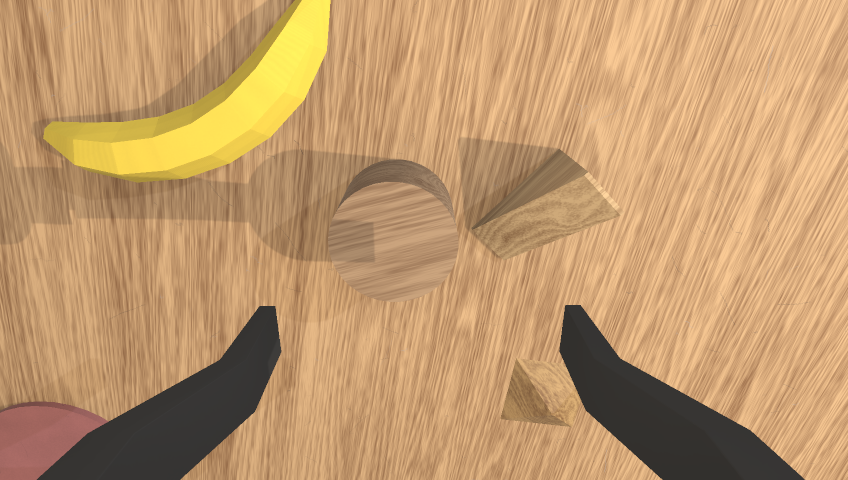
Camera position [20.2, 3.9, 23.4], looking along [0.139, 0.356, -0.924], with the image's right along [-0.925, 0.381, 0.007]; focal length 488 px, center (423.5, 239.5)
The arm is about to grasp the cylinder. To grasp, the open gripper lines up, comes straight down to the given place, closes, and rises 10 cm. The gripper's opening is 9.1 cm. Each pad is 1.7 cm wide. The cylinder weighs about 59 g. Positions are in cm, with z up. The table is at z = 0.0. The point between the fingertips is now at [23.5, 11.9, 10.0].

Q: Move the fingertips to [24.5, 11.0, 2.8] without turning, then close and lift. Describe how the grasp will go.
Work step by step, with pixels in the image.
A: Open fingertips: [292, 233] and [492, 233]
Their height above the table: 2.8 cm
Way in: clear.
The fingers overlap it by 1.3 cm from their tips.
Width at the pads: 5.5 cm
Once gripped, the pads press on it head-on.
Weight: about 59 g
Center of mass: [395, 228], 0.0 cm horizontally from the middle of where it's gripped
The pads can hold that.
Answer: It's held firmly, and lifts cleanly.

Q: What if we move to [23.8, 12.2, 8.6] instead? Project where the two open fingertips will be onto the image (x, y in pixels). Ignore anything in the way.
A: [286, 316] and [546, 315]

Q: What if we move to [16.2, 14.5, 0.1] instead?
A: [483, 215] and [663, 215]

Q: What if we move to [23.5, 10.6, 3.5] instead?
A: [304, 224] and [513, 223]

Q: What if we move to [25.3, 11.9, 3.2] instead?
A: [284, 260] and [484, 259]

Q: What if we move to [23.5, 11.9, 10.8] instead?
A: [271, 343] and [568, 342]

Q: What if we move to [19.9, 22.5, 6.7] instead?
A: [484, 449] and [686, 448]

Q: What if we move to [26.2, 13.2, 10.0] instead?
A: [226, 385] and [496, 384]
